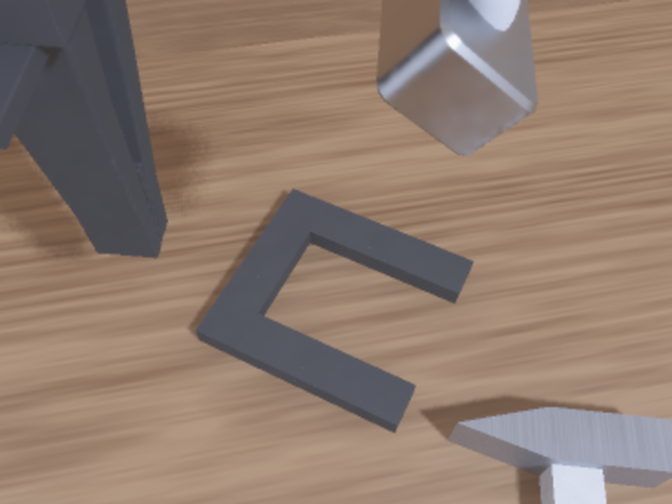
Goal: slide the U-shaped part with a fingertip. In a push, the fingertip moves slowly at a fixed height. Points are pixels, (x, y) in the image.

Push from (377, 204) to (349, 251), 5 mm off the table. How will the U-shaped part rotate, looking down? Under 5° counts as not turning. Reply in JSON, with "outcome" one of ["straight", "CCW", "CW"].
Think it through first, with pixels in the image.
In the image, it goes mostly down.
The center of mass is at (323, 293).
The push's line passes through the center of mass.
Pushing down, through the center of mass, slides it with almost no turn.
Answer: {"outcome": "straight"}
